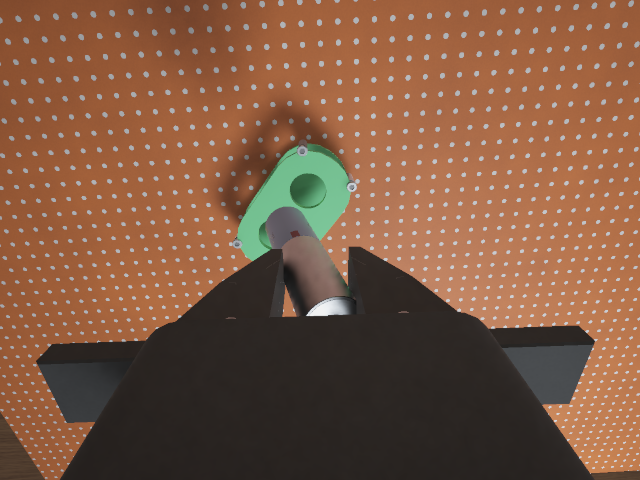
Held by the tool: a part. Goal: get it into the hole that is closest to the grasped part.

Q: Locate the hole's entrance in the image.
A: (307, 191)
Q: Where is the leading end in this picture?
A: (285, 225)
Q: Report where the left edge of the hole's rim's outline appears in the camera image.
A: (289, 189)
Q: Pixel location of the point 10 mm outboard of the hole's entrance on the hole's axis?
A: (307, 197)
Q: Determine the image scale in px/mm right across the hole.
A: 1.8
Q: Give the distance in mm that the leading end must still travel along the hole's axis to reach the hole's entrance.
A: 39.1 mm
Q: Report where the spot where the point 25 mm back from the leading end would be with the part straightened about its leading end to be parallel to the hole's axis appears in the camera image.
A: (281, 250)
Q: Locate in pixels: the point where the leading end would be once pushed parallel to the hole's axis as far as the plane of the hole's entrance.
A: (290, 197)
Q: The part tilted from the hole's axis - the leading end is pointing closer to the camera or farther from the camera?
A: Closer
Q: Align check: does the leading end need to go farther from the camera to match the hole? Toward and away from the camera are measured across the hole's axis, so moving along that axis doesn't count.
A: No
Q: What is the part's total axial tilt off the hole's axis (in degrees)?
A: 16
